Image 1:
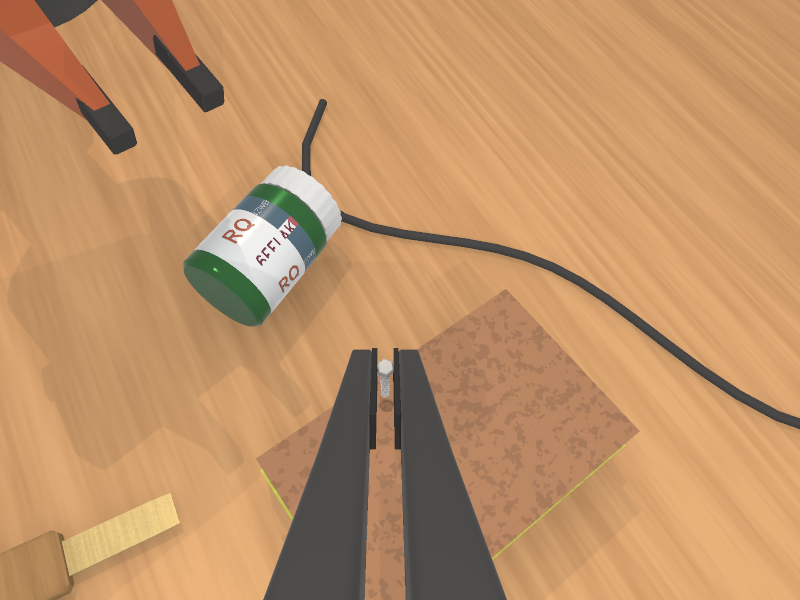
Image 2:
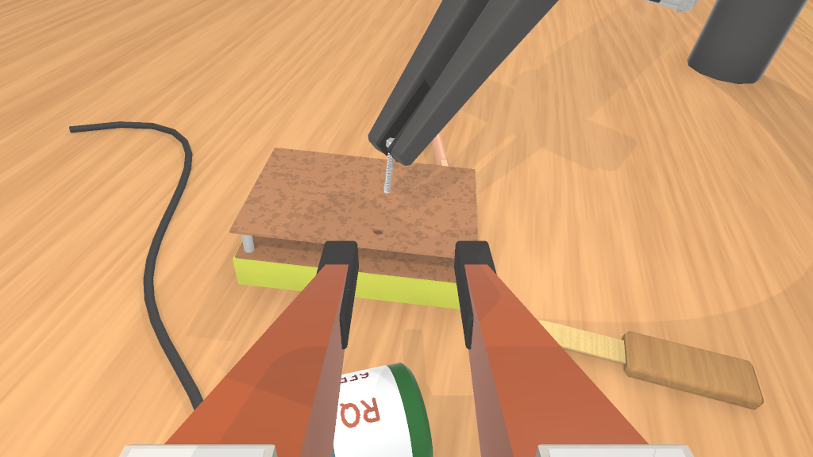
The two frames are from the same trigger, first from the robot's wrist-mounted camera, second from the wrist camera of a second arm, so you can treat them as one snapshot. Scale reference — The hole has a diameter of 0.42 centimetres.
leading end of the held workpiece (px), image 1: (385, 393)
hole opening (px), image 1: (386, 405)
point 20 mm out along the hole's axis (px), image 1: (388, 386)
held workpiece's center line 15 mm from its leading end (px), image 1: (385, 379)
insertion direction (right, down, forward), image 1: [-0.04, 0.48, 0.88]
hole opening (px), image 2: (378, 230)
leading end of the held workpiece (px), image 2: (386, 191)
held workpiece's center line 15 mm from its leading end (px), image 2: (390, 164)
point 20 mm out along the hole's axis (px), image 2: (379, 198)
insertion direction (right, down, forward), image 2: [-0.07, 0.75, 0.66]
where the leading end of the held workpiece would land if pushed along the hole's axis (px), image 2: (384, 228)
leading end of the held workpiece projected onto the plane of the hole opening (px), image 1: (384, 414)
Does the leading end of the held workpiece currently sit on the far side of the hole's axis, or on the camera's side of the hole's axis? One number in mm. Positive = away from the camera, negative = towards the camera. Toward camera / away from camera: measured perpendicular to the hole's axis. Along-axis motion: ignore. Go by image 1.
-3.6
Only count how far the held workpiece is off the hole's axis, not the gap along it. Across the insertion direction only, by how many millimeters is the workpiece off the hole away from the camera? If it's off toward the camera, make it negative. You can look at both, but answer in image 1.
-3.6 mm
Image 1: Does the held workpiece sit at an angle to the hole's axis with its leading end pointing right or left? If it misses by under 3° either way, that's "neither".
neither
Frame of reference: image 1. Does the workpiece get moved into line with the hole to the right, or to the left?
right
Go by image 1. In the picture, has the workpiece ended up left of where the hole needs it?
Yes
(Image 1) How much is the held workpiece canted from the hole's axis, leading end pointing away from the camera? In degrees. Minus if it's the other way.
3
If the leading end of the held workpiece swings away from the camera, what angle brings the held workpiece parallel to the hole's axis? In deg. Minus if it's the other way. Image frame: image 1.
-3
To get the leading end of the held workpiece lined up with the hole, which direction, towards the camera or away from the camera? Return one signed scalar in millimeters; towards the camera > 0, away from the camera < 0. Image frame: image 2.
2.0
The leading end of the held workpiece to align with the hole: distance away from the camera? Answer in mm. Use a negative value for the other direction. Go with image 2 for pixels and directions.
-2.0
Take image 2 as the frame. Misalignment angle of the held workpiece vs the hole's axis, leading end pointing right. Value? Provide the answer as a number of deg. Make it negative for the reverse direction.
-3
